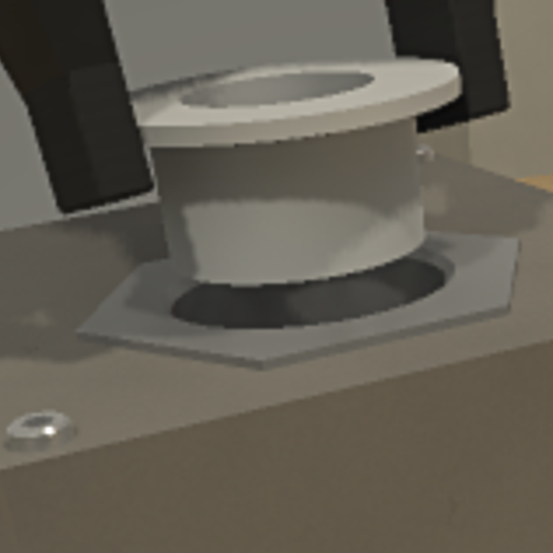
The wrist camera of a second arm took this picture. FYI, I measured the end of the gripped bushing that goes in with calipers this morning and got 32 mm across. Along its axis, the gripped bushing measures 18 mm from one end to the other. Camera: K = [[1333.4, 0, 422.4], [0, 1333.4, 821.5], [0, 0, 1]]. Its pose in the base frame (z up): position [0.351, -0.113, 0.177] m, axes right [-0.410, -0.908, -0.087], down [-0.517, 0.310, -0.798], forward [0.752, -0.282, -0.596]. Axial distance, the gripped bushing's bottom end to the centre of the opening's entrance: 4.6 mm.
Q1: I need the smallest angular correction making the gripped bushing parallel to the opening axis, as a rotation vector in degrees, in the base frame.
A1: [0, 0, 0]
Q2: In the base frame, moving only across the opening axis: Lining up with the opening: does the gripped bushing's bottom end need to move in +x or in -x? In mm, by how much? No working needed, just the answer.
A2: +x, 0.9 mm
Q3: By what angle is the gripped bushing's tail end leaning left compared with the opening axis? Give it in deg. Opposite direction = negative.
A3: 0
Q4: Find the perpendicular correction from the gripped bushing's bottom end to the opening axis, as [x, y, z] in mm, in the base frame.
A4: [0.9, -1.0, 0.0]
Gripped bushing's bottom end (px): (298, 247)
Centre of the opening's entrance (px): (308, 282)
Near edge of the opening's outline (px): (313, 322)
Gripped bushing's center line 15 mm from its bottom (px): (280, 114)
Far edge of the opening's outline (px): (303, 248)
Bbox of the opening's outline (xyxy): [170, 245, 446, 325]
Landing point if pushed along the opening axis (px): (303, 285)
